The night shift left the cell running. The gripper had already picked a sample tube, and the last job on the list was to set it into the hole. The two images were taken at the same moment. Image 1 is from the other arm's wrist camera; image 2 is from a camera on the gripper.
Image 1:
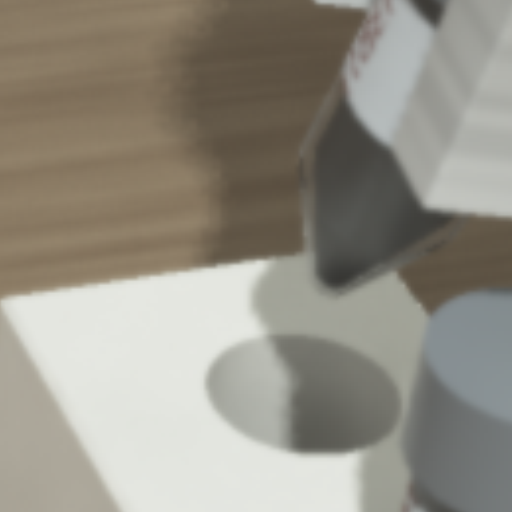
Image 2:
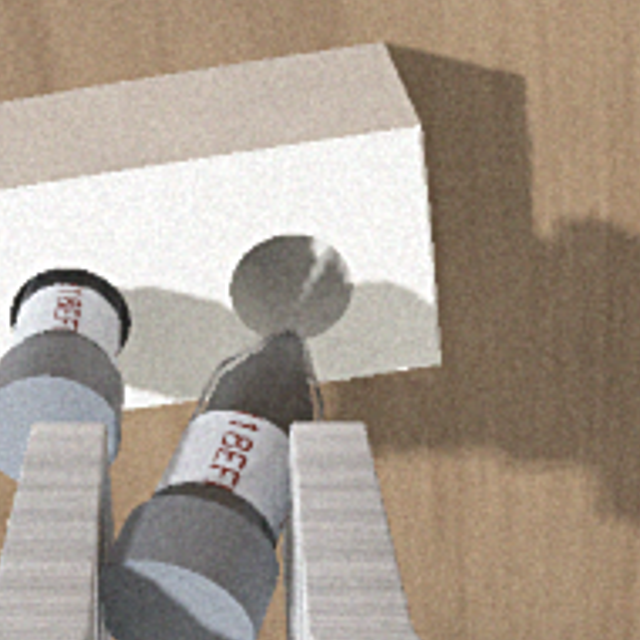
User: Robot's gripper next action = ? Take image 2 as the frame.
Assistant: Swing the sample tube's rear end 18.5 deg right and 3.8 deg to the near side, pivoting on its tip. Then push it straight in.
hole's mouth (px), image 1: (303, 393)
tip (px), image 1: (328, 279)
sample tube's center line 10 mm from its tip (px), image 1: (371, 204)
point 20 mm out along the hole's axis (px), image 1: (341, 199)
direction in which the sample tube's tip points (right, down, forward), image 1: [-0.21, 0.53, 0.82]
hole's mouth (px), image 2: (291, 288)
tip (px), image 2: (292, 336)
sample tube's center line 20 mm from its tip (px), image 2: (249, 439)
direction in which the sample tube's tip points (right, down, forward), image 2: [0.30, -0.54, 0.79]
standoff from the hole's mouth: 1.25 cm
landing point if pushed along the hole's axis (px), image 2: (285, 288)
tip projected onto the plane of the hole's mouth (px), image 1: (305, 398)
